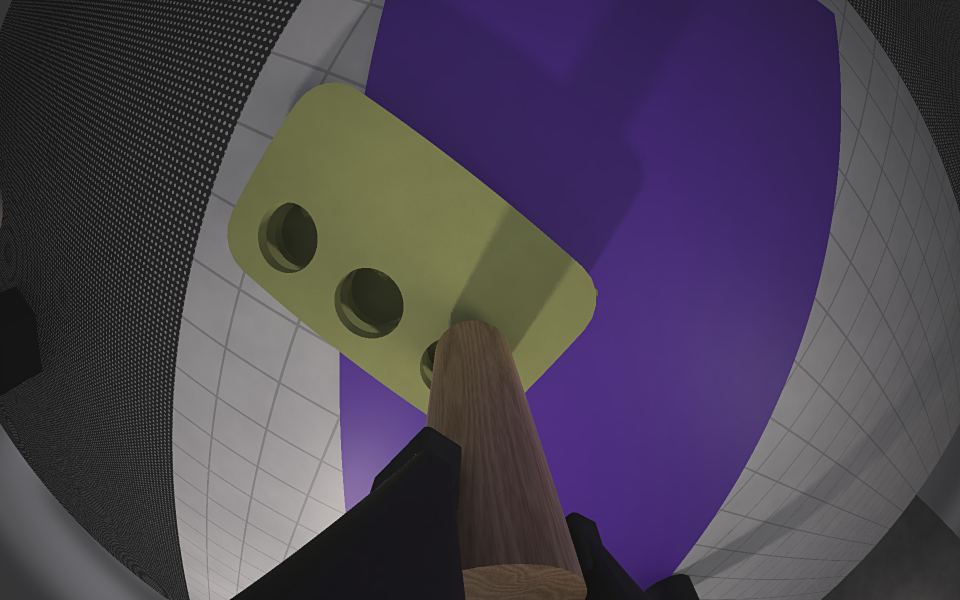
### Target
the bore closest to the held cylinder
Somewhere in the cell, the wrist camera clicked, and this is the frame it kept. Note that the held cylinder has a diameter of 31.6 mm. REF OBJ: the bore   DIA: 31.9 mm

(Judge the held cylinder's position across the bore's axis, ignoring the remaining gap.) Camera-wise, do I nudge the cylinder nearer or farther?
farther
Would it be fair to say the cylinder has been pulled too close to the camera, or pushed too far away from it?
pulled
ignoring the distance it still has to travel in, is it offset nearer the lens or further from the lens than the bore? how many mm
nearer the lens, 10.7 mm
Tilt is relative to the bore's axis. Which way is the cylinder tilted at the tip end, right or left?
Left
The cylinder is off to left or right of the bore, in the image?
Right
